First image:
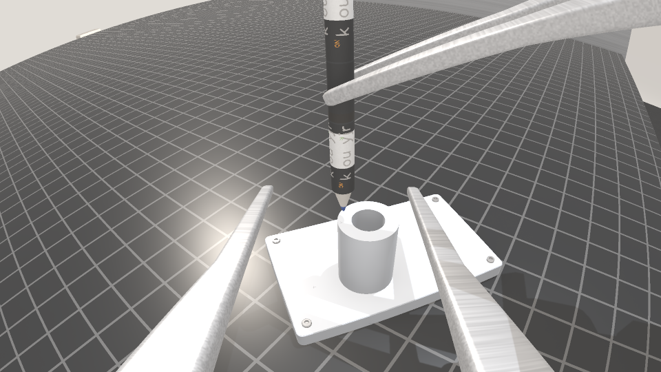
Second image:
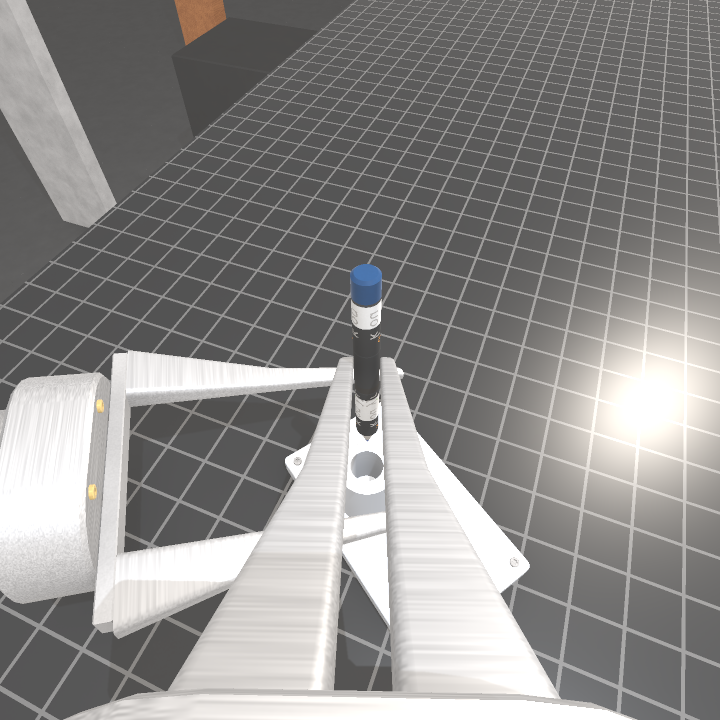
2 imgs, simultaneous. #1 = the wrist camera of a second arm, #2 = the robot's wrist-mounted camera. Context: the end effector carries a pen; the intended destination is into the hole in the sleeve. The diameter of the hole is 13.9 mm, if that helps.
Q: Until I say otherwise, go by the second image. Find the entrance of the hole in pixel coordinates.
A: [366, 465]
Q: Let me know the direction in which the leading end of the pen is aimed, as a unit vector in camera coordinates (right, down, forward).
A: [0.02, 0.62, 0.78]
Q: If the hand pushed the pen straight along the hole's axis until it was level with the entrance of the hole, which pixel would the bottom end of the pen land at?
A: [367, 443]
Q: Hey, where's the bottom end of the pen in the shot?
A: [367, 440]
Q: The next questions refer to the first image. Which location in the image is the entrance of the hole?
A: [368, 220]
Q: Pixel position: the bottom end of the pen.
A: [343, 210]
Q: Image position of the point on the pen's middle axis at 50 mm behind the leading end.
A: [340, 94]
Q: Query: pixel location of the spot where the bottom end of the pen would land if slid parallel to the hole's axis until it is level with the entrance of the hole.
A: [343, 216]
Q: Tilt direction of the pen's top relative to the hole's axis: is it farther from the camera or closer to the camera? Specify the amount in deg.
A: closer, 0.6°
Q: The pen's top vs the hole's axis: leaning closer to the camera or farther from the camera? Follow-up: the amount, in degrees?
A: closer, 0.6°
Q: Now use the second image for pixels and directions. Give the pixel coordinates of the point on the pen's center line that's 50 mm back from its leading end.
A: [366, 370]
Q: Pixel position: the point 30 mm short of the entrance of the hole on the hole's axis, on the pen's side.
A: [367, 429]
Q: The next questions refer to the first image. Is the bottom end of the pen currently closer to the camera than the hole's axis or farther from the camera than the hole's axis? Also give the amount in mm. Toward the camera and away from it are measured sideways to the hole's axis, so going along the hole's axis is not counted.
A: farther, 2.3 mm
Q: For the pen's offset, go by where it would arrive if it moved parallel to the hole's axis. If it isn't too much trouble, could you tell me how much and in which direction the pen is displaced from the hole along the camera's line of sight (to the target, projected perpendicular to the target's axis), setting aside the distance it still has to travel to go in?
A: 2.3 mm away from the camera
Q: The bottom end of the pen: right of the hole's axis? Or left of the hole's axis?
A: left
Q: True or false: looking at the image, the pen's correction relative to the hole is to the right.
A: True
